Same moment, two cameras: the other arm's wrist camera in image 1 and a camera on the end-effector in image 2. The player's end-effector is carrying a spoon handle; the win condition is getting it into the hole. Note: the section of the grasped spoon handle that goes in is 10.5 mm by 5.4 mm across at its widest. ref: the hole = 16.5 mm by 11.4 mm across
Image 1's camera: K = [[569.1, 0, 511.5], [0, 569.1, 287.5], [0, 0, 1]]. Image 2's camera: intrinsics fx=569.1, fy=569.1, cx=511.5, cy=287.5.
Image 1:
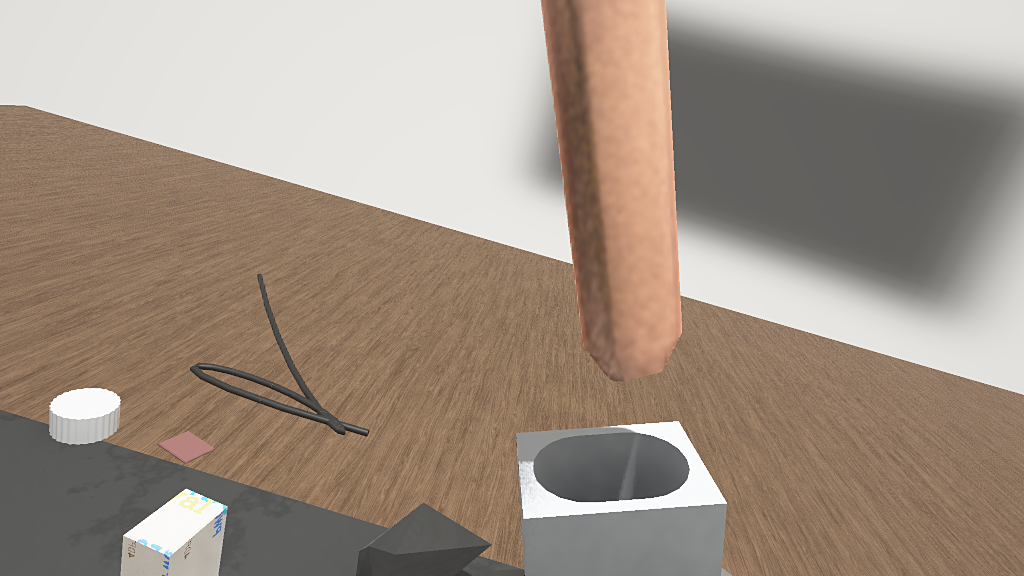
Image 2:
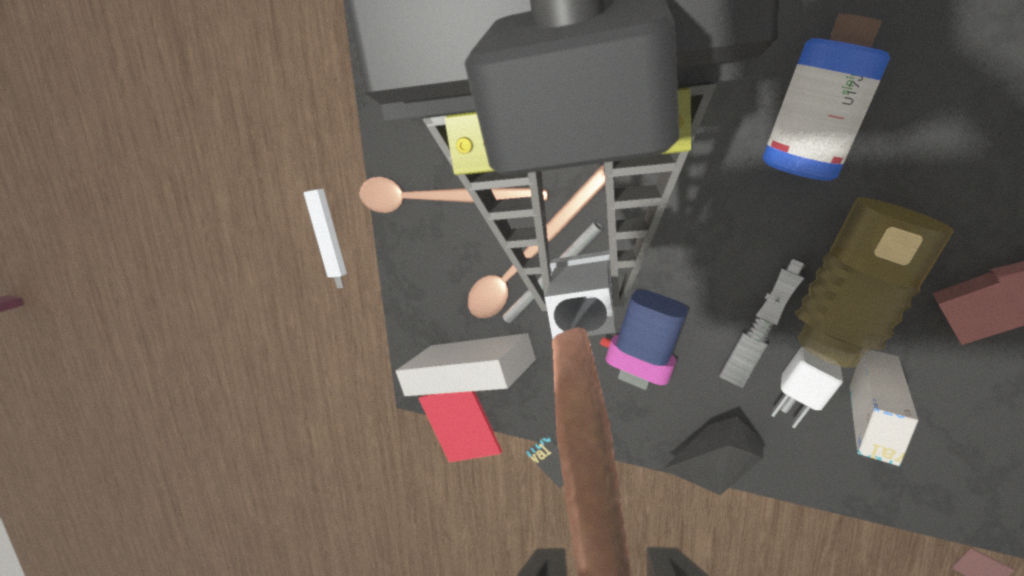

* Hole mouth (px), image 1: (610, 464)
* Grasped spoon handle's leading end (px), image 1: (635, 370)
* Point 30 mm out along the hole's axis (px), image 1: (610, 182)
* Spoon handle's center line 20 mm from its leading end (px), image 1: (619, 183)
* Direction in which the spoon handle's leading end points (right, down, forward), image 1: [0.15, 0.92, 0.36]
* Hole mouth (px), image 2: (580, 314)
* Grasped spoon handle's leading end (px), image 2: (569, 335)
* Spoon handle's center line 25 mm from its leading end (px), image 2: (574, 365)
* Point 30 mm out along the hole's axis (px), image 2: (576, 352)
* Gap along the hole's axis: 10 mm
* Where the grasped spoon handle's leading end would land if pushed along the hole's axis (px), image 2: (571, 323)
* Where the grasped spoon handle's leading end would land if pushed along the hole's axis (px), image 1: (633, 448)
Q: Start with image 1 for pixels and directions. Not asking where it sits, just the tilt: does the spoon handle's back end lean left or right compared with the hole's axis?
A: Left
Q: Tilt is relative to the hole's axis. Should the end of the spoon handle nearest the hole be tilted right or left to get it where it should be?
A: left
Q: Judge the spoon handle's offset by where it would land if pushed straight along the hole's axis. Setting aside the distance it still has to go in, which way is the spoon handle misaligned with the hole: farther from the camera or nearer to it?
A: Farther
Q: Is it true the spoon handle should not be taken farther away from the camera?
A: Yes
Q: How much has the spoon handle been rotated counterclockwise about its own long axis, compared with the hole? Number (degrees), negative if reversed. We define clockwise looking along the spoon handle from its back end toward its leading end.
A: 9.4
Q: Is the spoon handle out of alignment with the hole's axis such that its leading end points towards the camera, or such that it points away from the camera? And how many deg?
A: 3.7° away
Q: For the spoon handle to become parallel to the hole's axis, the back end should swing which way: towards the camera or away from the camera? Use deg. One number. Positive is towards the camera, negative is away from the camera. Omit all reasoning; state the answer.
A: -3.7
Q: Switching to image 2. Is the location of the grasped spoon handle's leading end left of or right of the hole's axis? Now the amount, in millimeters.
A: 2 mm left
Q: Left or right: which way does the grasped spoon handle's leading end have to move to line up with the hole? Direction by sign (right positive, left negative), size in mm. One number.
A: 2
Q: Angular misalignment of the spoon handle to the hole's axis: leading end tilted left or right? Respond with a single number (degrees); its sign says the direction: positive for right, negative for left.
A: -5.0
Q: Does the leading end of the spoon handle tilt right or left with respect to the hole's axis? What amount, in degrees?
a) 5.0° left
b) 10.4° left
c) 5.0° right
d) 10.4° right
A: a
